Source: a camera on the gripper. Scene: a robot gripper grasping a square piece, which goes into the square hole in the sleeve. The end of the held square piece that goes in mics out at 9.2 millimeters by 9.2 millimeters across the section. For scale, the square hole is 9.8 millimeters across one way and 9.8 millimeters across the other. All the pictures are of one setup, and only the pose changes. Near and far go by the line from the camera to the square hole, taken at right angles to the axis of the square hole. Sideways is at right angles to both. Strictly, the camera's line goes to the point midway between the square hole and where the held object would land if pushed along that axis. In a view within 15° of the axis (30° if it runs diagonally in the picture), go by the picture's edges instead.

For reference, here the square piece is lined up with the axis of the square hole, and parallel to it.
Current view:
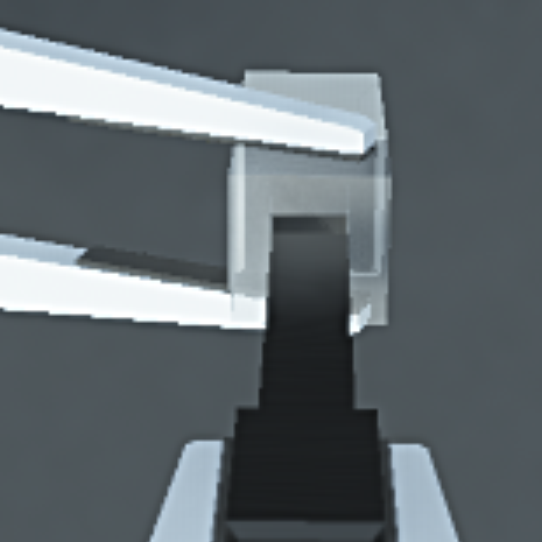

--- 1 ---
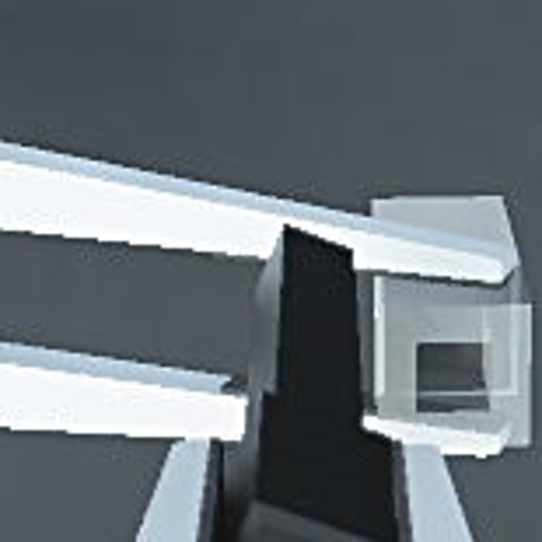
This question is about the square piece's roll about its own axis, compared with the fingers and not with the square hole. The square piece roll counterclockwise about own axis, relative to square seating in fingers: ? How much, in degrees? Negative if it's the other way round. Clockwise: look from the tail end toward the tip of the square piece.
-21
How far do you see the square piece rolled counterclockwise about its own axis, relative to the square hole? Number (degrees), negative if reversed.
-24
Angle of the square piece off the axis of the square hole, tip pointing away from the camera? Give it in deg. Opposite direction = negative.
-3
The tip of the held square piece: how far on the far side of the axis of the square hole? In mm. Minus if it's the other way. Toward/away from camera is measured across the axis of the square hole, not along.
-18.1
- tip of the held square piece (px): (305, 268)
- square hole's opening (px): (453, 377)
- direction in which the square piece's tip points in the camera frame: [-0.01, -0.42, 0.91]

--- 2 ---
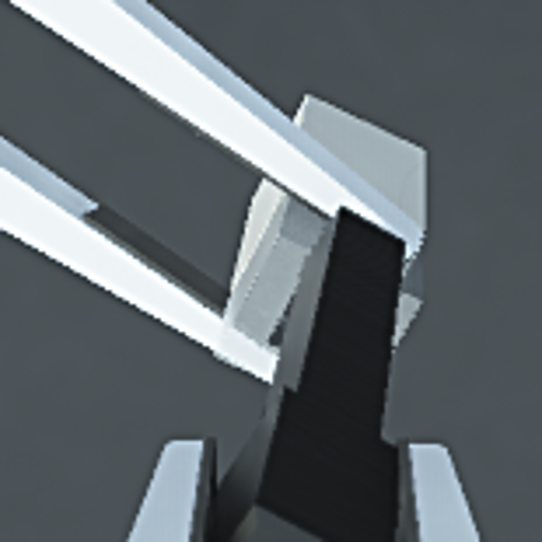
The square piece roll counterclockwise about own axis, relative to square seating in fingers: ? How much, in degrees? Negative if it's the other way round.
-29
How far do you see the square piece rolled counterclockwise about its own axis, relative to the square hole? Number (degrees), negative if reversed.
-4
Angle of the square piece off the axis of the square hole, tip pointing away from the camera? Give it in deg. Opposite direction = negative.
3
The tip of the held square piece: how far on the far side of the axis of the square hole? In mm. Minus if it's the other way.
-13.5
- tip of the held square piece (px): (354, 251)
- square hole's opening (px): (316, 329)
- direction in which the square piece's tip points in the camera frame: [0.10, -0.46, 0.88]

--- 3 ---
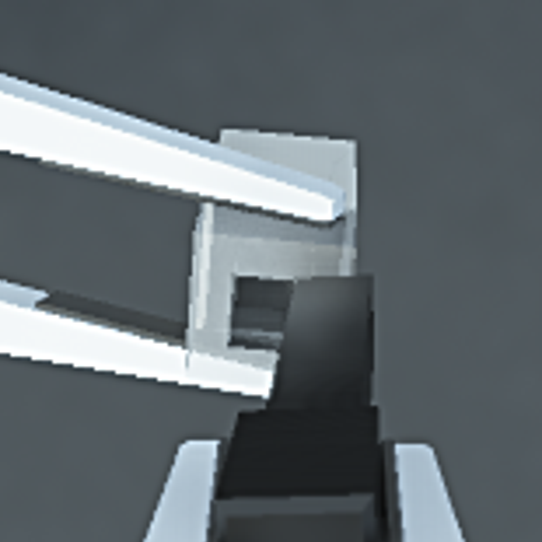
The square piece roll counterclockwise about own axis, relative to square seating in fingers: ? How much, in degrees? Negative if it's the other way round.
4
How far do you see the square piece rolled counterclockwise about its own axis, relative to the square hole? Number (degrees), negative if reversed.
9
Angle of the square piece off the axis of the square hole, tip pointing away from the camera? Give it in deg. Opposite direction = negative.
4
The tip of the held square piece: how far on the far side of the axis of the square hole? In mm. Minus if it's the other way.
-1.8
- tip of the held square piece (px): (335, 311)
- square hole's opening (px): (269, 315)
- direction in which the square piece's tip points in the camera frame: [0.05, -0.31, 0.95]

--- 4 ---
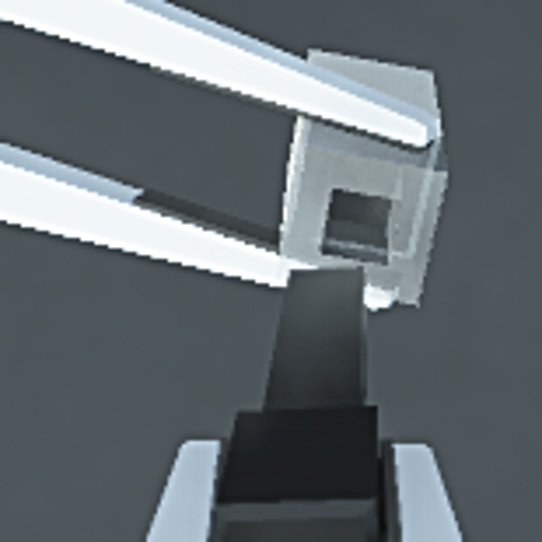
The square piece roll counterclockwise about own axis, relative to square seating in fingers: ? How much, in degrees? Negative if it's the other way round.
4
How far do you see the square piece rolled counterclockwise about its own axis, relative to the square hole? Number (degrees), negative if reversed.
14
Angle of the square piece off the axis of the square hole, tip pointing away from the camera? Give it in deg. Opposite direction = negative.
6
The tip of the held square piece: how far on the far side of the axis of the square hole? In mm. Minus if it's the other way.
0.8
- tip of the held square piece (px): (328, 303)
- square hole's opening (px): (360, 227)
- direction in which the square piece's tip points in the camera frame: [0.03, -0.33, 0.94]

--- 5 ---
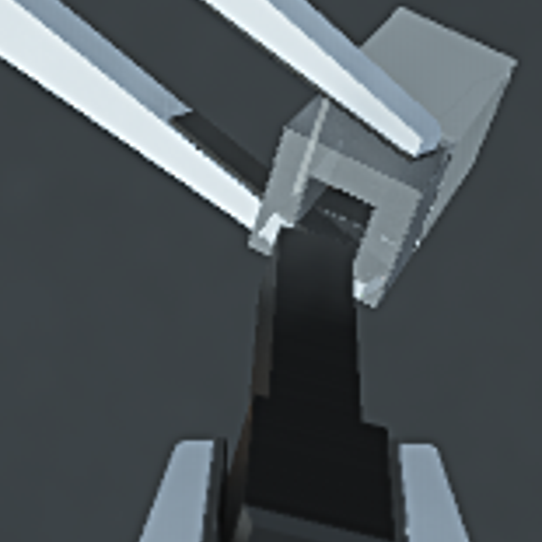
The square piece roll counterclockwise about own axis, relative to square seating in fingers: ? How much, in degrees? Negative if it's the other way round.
-15
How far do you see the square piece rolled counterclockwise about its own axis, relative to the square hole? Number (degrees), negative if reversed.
3
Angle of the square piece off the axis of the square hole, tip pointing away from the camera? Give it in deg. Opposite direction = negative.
19
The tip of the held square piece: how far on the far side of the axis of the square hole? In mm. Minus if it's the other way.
-5.6
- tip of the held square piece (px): (305, 268)
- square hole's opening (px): (331, 219)
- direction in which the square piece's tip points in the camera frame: [-0.01, -0.42, 0.91]

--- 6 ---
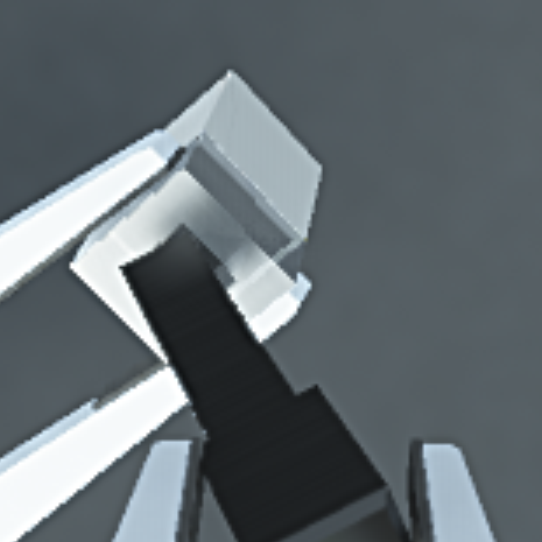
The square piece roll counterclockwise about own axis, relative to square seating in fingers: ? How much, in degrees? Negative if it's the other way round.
23
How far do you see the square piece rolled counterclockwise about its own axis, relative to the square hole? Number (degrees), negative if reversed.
-20
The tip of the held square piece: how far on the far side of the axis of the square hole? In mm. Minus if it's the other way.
-0.8
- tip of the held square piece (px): (168, 281)
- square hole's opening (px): (182, 275)
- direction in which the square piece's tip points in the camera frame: [-0.30, -0.39, 0.87]

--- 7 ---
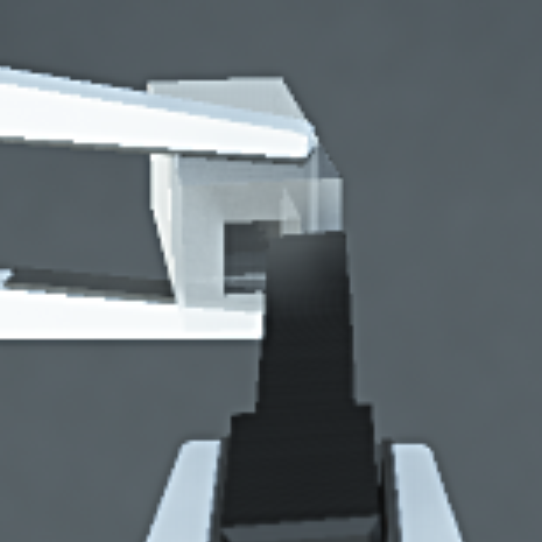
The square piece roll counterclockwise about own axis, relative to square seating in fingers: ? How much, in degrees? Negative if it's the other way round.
6
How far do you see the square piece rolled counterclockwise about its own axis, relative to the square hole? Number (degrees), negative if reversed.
6
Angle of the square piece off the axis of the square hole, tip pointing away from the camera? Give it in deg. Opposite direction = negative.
4
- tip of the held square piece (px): (310, 268)
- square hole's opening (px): (262, 256)
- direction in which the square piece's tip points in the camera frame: [-0.01, -0.42, 0.91]
